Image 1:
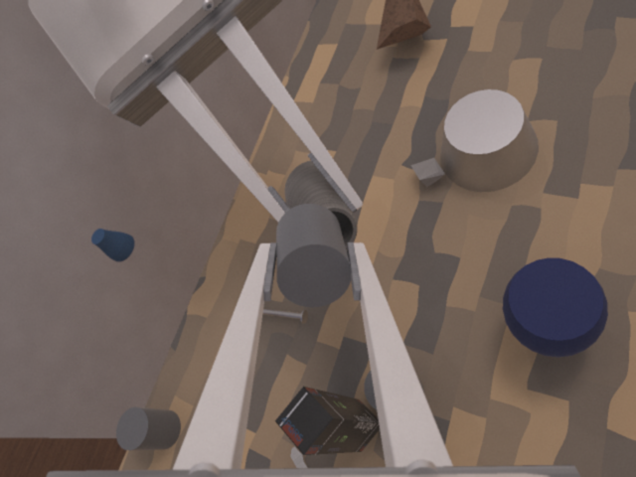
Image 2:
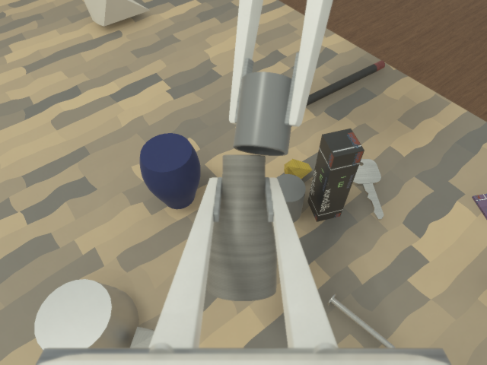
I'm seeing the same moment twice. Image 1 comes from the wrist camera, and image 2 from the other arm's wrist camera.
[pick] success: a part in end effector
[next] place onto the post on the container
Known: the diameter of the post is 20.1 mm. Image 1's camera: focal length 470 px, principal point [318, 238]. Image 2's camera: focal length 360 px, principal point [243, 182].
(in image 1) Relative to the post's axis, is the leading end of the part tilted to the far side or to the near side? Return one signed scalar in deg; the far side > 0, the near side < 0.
-7

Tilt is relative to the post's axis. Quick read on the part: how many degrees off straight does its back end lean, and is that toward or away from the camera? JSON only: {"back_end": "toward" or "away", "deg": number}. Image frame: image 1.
{"back_end": "away", "deg": 7}

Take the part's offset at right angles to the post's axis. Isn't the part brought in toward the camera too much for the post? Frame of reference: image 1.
Yes

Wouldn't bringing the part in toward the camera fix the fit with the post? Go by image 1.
No

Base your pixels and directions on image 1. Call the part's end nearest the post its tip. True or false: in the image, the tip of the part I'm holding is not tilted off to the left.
True
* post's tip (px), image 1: [332, 231]
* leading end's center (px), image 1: [308, 232]
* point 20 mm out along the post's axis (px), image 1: [340, 249]
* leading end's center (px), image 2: [260, 150]
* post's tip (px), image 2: [244, 155]
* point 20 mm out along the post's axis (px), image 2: [244, 112]
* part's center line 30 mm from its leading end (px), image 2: [268, 86]
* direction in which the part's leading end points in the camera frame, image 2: [-0.13, 0.99, -0.06]
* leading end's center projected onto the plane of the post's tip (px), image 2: [260, 155]
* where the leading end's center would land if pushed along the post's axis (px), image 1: [307, 230]
